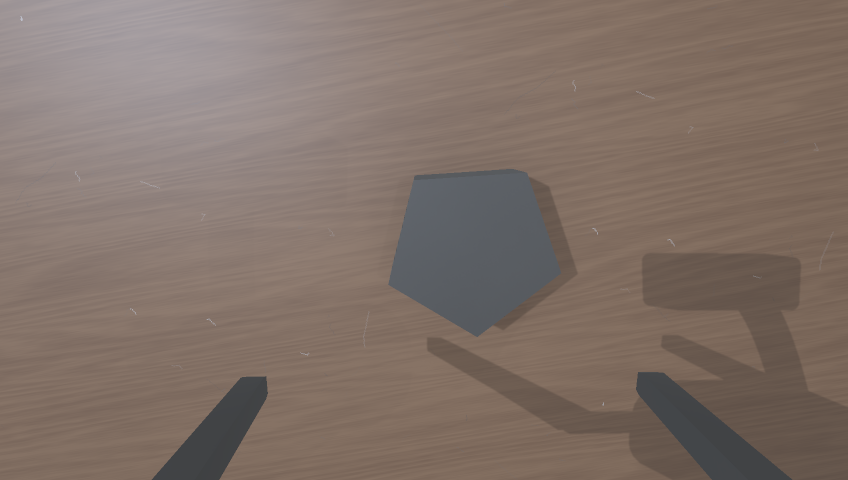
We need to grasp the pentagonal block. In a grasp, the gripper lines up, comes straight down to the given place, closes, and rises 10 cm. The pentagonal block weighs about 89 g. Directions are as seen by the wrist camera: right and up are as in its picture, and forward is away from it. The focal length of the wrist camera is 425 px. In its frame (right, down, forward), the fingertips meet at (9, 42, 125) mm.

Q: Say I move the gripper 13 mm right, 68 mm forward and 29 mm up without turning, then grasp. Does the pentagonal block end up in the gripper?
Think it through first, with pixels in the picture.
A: Open fingertips: (351, 270) and (591, 268)
Their height above the table: 16 mm
Way in: clear.
The fingers overlap it by 11 mm from their tips.
Width at the pads: 73 mm
Once gripped, the pads press on it head-on.
Weight: about 89 g
Center of mass: (469, 244), 11 mm horizontally from the middle of where it's gripped
The pads can hold that.
Answer: Yes.
